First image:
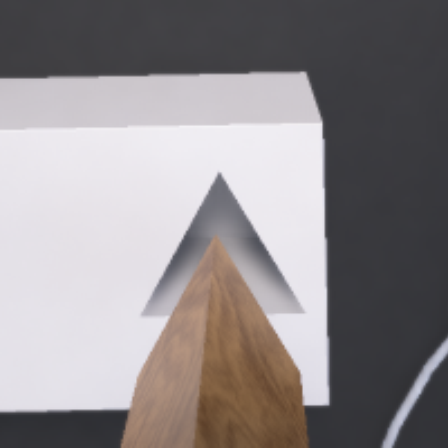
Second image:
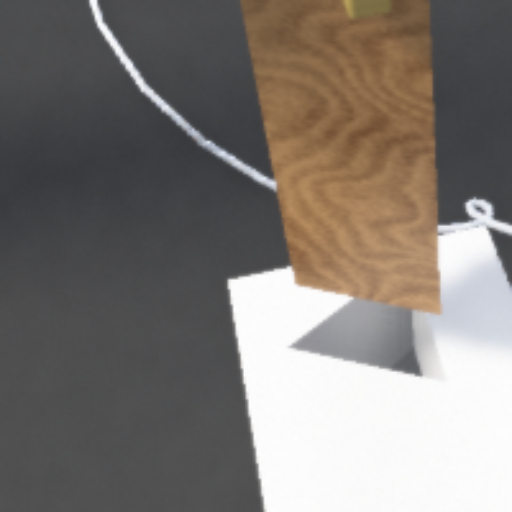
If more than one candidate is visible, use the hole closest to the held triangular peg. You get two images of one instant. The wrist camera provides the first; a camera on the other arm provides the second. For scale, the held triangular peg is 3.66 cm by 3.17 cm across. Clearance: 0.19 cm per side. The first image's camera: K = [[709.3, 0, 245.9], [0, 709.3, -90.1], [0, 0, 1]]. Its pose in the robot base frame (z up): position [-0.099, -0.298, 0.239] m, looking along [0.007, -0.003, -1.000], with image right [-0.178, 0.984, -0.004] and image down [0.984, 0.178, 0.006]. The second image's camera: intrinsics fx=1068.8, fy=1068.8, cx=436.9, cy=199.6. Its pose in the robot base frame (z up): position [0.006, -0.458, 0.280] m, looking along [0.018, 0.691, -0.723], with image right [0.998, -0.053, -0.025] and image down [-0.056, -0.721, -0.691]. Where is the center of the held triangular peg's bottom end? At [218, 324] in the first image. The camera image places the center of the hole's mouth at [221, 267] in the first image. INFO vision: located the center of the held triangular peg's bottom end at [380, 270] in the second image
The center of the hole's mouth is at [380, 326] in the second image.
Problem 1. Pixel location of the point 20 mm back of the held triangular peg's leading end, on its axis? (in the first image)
[213, 383]
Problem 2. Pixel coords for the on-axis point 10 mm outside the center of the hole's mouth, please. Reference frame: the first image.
[220, 288]
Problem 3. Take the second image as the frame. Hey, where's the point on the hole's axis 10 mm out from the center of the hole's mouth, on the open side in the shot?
[378, 303]
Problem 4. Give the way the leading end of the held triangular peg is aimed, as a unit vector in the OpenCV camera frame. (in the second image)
[0.03, 0.69, 0.72]
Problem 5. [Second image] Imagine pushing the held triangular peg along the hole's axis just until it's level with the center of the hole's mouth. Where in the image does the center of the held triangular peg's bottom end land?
[386, 325]
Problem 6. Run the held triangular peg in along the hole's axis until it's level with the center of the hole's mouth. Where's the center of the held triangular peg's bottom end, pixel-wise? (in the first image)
[222, 273]
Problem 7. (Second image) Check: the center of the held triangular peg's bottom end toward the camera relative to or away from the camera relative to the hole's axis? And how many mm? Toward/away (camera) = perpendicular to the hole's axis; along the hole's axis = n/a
0.3 mm away
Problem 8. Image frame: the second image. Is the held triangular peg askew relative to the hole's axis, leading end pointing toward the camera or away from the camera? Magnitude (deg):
0°
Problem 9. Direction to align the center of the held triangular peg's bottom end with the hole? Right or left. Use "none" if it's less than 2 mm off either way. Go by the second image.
none
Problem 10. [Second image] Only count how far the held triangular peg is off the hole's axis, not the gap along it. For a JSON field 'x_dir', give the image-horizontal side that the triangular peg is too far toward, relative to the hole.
right
